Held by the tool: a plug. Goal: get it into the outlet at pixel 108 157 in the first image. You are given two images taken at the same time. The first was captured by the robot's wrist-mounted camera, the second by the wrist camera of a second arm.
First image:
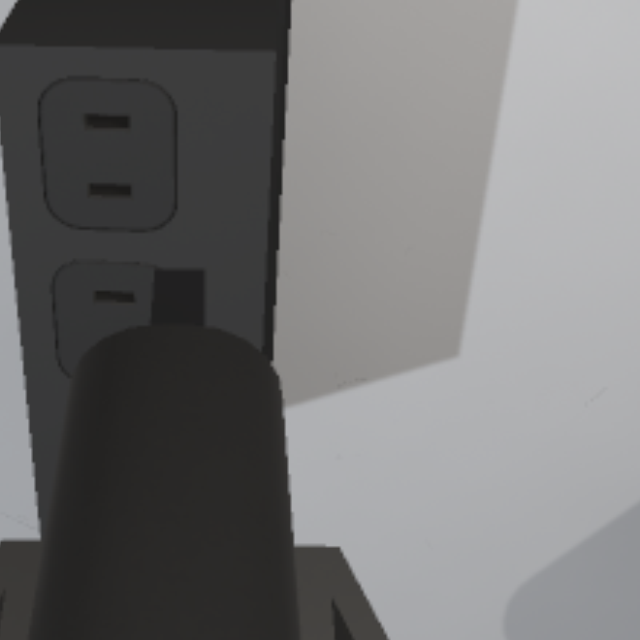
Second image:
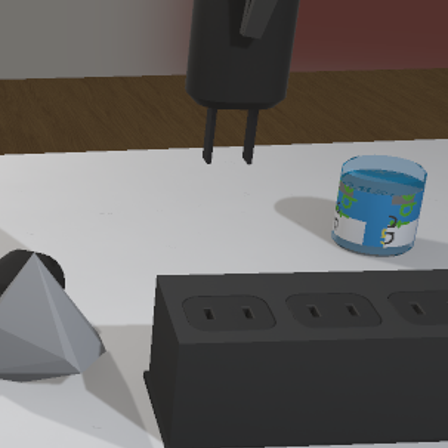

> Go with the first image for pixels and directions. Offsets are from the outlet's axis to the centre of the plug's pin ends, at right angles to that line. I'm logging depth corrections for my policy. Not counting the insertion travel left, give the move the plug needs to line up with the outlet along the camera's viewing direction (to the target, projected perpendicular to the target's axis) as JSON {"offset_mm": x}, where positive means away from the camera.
{"offset_mm": 5}

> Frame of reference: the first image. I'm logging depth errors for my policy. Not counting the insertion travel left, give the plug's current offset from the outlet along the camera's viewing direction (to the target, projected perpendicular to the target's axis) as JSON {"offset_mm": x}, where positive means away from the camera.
{"offset_mm": -5}

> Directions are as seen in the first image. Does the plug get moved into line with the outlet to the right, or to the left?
left

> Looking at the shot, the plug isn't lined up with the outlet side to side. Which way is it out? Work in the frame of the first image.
Right

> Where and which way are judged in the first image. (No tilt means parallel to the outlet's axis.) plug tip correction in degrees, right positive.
4

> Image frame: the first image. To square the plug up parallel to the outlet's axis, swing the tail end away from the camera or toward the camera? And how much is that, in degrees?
1° toward

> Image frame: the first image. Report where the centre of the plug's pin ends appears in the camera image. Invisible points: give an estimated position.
(180, 313)

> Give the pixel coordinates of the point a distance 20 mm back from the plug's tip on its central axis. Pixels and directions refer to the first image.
(176, 420)

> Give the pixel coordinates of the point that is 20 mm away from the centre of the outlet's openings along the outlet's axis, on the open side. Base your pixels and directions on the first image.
(90, 220)

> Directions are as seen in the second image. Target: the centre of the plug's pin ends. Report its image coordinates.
(226, 161)

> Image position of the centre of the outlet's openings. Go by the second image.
(228, 312)

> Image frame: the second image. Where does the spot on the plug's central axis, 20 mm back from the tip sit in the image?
(234, 97)

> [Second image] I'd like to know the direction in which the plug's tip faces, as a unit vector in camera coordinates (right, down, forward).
[-0.03, 0.87, 0.49]

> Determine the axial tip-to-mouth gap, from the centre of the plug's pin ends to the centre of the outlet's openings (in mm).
45

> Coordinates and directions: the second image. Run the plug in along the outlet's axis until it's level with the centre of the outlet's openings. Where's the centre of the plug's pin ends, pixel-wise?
(212, 289)

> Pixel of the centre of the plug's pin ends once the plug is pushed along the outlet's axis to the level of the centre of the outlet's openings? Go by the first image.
(203, 149)

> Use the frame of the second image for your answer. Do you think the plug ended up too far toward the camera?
No

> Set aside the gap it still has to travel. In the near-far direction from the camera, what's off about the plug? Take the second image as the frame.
It's too far from the camera.
